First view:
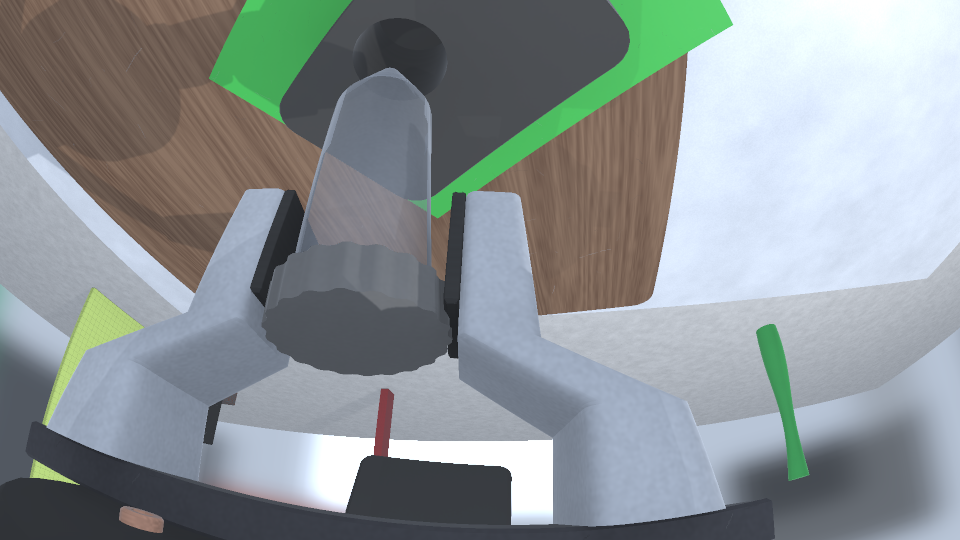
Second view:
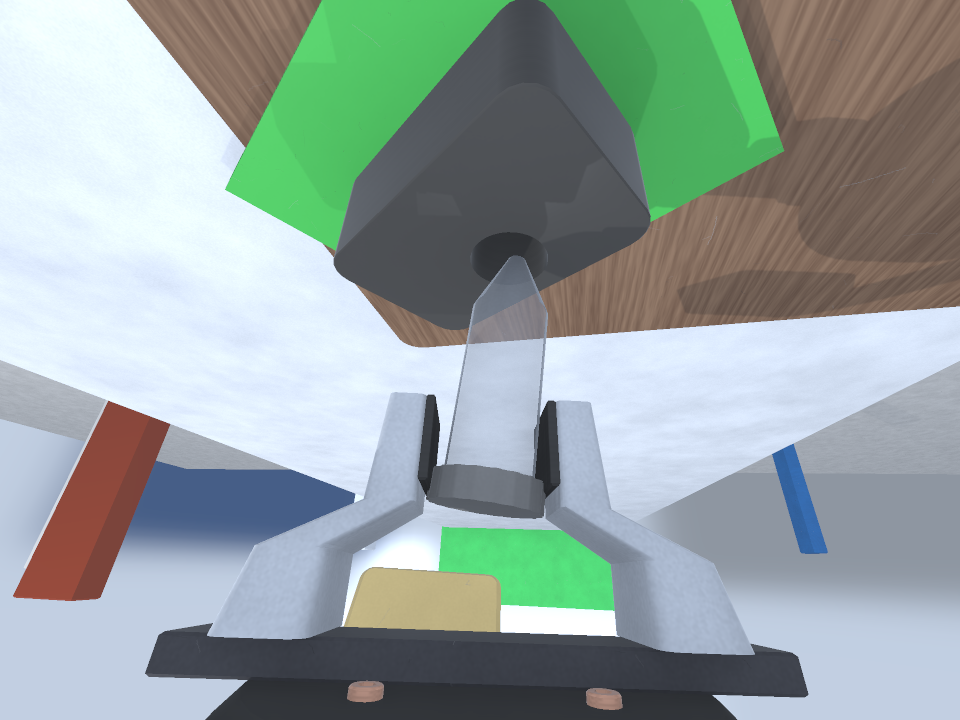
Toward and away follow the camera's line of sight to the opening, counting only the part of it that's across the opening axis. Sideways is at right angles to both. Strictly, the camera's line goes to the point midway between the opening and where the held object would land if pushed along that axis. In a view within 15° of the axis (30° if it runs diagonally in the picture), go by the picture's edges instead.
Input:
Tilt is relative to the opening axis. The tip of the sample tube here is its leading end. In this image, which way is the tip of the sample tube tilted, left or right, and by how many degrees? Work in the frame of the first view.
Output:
Left, 5 degrees
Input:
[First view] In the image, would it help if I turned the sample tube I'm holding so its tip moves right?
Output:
Yes
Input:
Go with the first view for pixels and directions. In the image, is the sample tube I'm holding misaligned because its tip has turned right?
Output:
No
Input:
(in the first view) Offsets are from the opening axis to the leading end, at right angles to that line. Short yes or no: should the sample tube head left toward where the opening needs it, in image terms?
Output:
No
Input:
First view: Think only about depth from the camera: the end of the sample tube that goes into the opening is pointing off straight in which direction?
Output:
Away from the camera
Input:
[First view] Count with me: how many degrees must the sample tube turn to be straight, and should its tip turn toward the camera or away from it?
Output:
3 degrees, toward the camera.
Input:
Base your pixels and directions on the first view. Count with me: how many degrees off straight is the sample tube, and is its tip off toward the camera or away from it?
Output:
3 degrees, away from the camera.
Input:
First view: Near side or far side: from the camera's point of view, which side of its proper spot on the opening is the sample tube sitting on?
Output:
Far side
